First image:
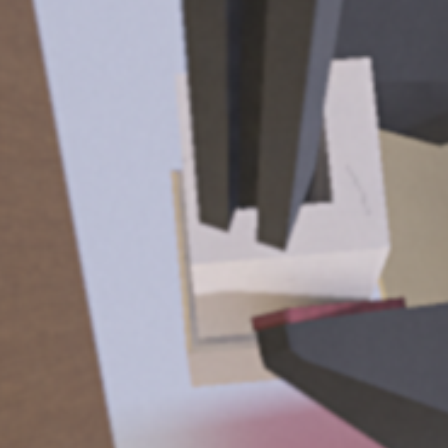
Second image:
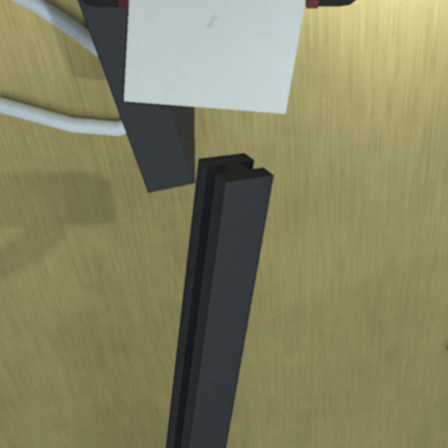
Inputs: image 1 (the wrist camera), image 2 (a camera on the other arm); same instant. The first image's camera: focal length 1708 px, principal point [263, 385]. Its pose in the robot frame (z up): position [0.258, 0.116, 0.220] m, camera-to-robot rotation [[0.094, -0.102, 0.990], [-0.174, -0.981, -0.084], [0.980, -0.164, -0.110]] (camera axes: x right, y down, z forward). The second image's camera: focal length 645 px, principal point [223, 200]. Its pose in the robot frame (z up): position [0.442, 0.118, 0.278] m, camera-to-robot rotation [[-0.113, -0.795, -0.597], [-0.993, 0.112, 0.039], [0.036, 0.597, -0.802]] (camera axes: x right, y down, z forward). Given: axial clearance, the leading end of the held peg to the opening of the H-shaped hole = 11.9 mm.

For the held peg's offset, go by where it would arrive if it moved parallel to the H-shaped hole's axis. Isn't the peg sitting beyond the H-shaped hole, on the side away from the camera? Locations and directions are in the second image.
Yes

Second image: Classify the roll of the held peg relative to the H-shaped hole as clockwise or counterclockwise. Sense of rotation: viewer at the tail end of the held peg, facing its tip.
Clockwise
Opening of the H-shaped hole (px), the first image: [281, 160]
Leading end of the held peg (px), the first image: [256, 195]
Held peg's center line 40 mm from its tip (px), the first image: [265, 5]
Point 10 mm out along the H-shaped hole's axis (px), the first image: [284, 124]
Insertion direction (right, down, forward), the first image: [-0.02, 0.16, 0.99]
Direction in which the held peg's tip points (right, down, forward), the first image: [-0.02, 0.16, 0.99]
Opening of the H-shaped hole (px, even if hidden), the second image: [200, 82]
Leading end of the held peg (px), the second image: [235, 166]
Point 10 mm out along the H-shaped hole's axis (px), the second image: [191, 159]
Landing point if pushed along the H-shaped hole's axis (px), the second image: [248, 78]
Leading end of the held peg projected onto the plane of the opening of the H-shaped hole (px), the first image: [254, 232]
